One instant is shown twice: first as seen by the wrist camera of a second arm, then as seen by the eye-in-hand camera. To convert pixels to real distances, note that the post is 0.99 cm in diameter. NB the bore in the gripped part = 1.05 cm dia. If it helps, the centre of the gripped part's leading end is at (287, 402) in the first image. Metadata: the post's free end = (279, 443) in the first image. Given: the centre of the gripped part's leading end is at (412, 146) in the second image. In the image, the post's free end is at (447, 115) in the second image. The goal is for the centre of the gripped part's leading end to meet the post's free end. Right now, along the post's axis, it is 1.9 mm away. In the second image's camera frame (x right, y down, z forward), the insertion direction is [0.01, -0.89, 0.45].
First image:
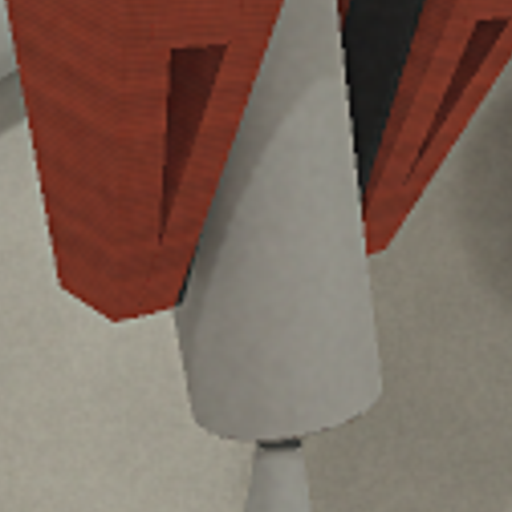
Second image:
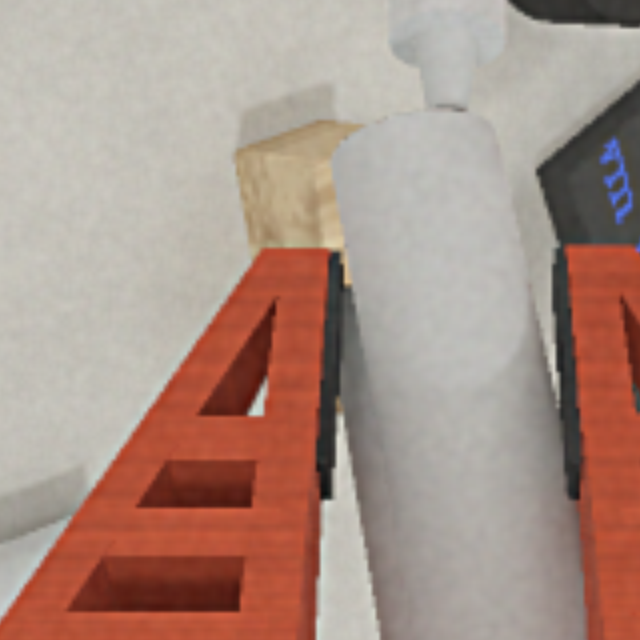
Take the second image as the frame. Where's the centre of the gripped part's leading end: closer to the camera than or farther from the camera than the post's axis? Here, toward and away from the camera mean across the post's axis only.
farther
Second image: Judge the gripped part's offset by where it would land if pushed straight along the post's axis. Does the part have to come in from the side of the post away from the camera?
Yes
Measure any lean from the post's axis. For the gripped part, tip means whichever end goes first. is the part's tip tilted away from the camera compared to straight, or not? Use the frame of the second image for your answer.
no
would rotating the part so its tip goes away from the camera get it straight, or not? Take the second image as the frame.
yes
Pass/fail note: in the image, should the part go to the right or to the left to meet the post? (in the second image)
To the right
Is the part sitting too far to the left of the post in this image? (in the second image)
Yes
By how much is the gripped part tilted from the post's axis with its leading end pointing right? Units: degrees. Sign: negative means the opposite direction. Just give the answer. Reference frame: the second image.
-11
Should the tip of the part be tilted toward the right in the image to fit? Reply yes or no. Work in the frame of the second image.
yes
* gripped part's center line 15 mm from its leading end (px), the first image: (252, 174)
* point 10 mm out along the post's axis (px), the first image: (282, 289)
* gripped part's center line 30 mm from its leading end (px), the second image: (493, 545)
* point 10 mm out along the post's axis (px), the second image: (448, 236)
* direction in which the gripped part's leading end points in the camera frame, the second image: [-0.18, -0.90, 0.39]
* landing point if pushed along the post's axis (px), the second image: (413, 124)
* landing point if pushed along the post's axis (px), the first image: (286, 429)
